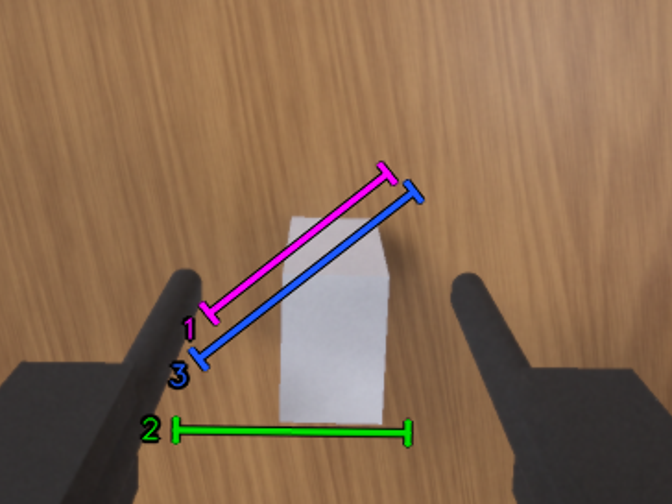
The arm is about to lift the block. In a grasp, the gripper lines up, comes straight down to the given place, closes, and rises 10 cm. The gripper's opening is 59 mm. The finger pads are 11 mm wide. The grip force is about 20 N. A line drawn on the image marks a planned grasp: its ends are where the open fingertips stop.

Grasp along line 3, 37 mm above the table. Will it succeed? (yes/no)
no
